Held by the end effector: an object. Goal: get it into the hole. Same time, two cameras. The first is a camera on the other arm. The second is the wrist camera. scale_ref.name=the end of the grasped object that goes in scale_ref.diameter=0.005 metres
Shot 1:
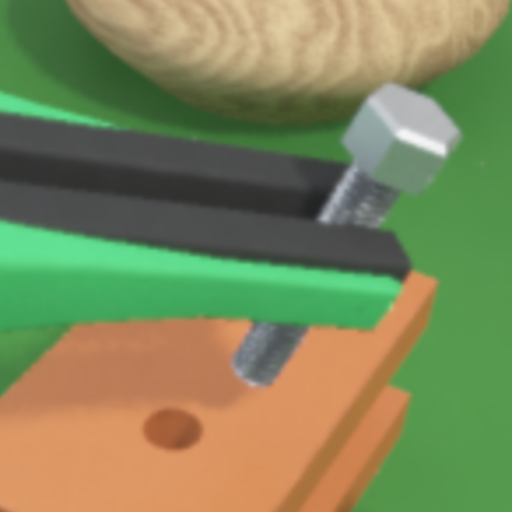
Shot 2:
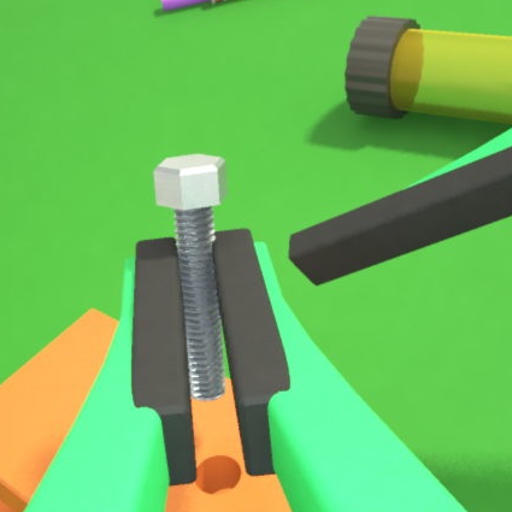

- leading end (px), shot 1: [252, 370]
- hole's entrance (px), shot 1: [172, 429]
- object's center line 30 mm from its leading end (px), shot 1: [412, 123]
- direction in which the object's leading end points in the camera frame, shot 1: [-0.40, 0.62, 0.67]
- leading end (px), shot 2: [207, 393]
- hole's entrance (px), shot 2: [217, 474]
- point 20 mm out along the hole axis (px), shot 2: [188, 366]
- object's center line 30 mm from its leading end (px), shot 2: [190, 168]
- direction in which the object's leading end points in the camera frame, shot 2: [0.08, 0.95, 0.31]
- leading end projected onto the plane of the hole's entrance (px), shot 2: [216, 427]
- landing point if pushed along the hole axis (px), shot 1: [247, 420]

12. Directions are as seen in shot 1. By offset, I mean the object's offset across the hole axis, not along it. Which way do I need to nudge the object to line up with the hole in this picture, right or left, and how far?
Left, 7.4 mm

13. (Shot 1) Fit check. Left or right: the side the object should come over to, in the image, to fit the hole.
Left

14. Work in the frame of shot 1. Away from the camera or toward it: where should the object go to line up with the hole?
Toward it

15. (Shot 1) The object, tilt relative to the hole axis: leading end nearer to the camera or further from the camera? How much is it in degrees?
0°

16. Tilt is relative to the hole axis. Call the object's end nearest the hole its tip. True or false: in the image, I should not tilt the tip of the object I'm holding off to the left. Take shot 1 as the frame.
True

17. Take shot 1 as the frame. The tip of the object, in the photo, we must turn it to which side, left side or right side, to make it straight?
right
